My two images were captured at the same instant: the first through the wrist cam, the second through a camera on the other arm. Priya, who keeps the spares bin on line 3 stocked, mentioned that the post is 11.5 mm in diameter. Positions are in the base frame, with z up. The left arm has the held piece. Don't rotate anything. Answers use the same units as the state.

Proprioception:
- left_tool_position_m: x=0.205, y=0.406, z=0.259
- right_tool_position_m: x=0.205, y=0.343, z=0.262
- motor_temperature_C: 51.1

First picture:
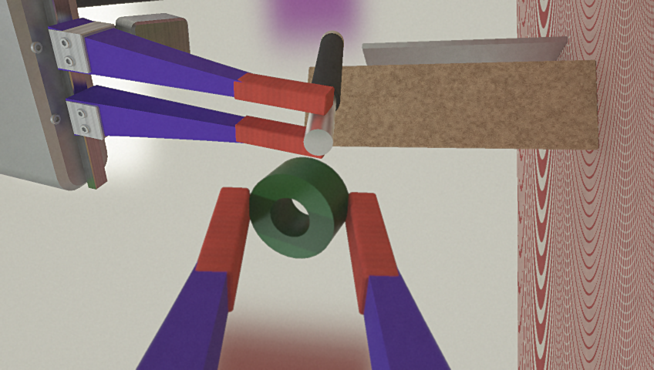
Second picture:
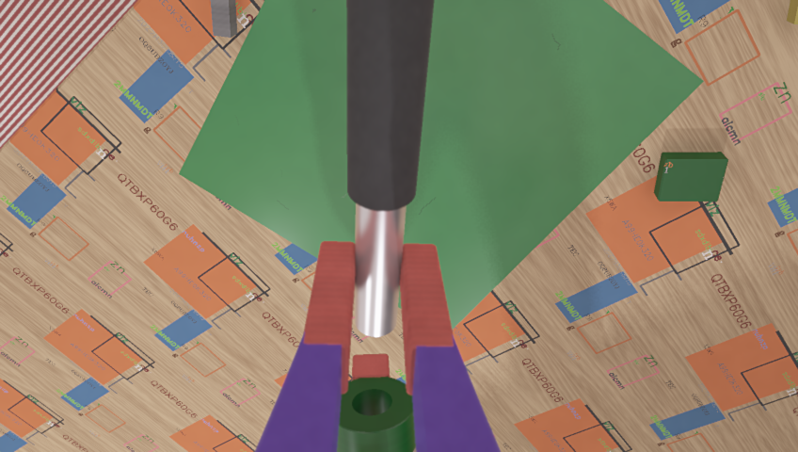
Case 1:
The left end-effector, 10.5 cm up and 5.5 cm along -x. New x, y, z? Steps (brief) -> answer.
Now at x=0.205, y=0.406, z=0.259
Move by x=-0.055, y=0.000, z=0.105
x: 0.205 - 0.055 = 0.150
y: 0.406 + 0.000 = 0.406
z: 0.259 + 0.105 = 0.364
So: x=0.150, y=0.406, z=0.364
